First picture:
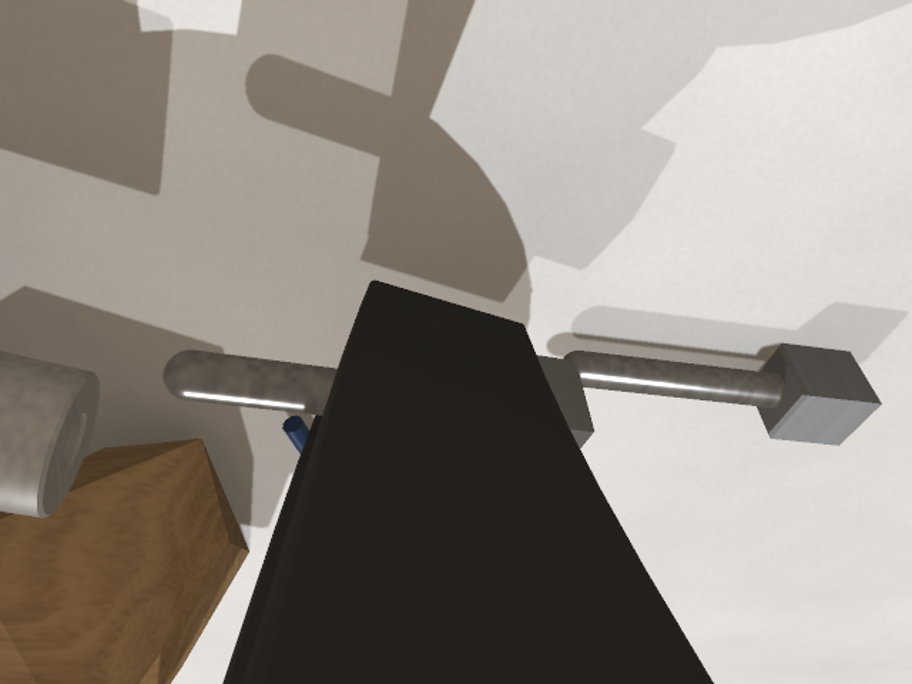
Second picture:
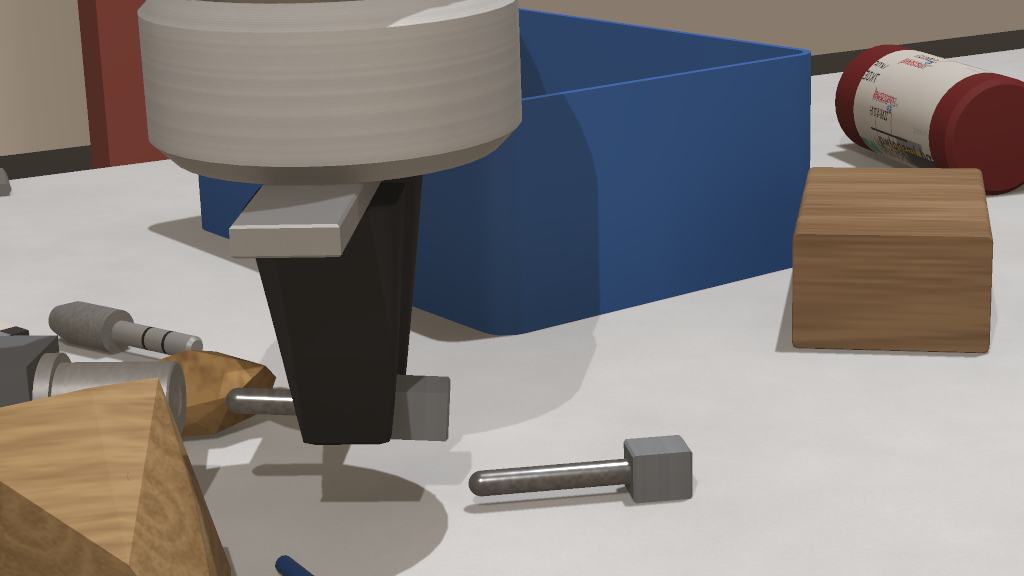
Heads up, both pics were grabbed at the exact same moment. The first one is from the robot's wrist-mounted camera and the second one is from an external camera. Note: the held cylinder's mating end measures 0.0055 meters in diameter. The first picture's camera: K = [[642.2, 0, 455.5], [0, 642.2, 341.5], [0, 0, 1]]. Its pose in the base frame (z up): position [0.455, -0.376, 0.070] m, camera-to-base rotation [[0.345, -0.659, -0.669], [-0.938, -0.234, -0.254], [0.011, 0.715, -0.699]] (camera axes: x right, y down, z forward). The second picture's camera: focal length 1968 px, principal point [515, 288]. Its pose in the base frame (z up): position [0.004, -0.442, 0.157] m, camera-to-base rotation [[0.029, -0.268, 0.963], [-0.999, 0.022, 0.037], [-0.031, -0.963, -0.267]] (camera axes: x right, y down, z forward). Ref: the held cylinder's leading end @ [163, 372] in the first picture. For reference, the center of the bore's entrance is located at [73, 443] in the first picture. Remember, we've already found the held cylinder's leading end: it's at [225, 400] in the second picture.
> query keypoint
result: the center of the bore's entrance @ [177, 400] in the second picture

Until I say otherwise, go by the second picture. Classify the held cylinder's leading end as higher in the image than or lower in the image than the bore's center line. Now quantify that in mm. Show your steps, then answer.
Tip at [225, 400], bore at [177, 400]
Gap along the axis ≈ 7.5 mm
Pushed straight in, it lands at [190, 400]
Its miss has a component of 0.2 px down in the image
Scale that way ≈ 4.79 px/mm
Offset = 0.2 / 4.79 = 0.0 mm
=> 0.0 mm
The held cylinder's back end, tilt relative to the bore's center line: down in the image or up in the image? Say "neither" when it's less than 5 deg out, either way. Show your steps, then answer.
Tip at [225, 400]
30 mm back along its center line: [367, 405]
If it were straight, that would be at [366, 398]
The difference has a component of 6.9 px down in the image
At about 4.74 px/mm, that's 6.9 / 4.74 = 1.5 mm
Its back end leans asin(1.5 / 30) = 3° that way, so its tip points up in the image
=> neither
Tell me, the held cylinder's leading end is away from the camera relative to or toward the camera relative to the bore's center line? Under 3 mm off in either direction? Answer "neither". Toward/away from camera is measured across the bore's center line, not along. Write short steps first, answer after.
The second picture: tip at [225, 400], bore at [177, 400]
The first picture: tip at [163, 372], bore at [73, 443]
Let g be the gap along the axis, d the offset away from the second picture's camera, and s the offset downward in the second picture
s ≈ 0.0 mm
In the second picture it looks 10.0 mm out along the axis: 0.97 g + 0.24 d = 10.0
In the first picture it looks -8.9 mm across the axis (down is positive): -0.76 d - 0.65 s = -8.9
Solving: g = 7.4 mm, d = 11.7 mm
=> away
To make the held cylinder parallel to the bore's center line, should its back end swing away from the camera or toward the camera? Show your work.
If it were straight, the held cylinder would be seen about 78° from end-on
It's seen about 84° from end-on
Its back end leans 84 - 78 = 6° away from the camera, so its tip points toward the camera
=> toward
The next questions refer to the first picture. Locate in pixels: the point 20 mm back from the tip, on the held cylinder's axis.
[352, 394]
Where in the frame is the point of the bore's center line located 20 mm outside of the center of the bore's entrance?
[258, 479]
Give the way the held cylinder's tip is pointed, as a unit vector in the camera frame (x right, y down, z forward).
[-0.95, -0.14, -0.27]
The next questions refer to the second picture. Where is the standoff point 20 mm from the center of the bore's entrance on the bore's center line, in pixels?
[273, 399]
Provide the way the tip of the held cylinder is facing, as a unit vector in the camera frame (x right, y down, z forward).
[-1.00, -0.04, -0.03]
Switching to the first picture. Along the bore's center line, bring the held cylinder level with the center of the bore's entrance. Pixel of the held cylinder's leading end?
[87, 354]
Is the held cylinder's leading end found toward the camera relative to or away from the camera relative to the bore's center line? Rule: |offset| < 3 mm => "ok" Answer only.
toward
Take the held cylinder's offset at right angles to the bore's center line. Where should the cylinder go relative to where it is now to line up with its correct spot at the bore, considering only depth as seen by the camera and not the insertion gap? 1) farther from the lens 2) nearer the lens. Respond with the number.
1
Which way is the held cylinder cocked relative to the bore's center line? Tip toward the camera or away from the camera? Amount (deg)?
2 deg away
